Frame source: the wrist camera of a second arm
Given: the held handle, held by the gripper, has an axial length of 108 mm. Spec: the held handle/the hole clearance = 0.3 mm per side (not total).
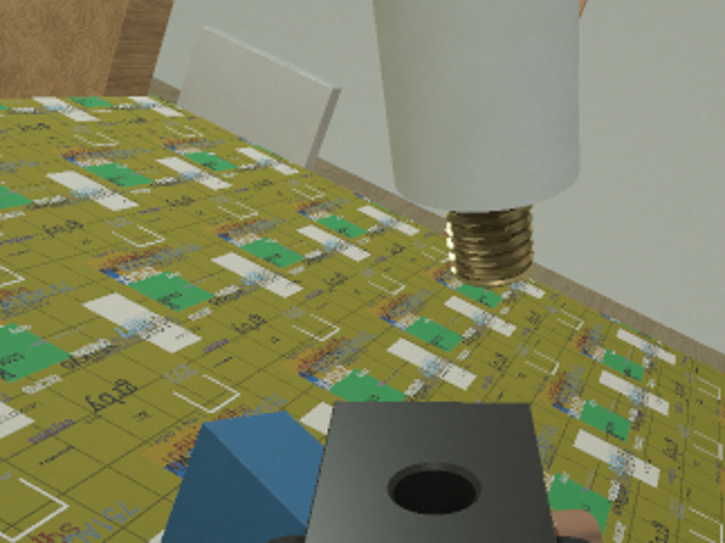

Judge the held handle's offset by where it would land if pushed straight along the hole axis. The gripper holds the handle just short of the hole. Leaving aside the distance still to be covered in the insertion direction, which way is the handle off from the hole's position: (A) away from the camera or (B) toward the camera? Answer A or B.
A
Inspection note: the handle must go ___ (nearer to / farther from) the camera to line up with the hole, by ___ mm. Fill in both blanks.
Nearer to, 2 mm
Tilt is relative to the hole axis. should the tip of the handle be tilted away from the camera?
no
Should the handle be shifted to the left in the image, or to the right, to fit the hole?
It should be shifted to the left.
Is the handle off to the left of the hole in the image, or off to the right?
It's off to the right.
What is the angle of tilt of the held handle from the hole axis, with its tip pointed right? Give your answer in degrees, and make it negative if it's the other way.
+5
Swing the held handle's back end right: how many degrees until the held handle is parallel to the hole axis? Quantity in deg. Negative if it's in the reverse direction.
+5
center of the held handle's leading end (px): (492, 268)
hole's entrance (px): (434, 487)
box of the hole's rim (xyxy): [393, 465, 475, 511]
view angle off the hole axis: 57°
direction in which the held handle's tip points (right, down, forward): [0.08, 0.85, 0.52]
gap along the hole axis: 29 mm
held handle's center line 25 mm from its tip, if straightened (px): (501, 46)
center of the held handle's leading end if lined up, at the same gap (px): (437, 274)
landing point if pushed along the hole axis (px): (484, 478)
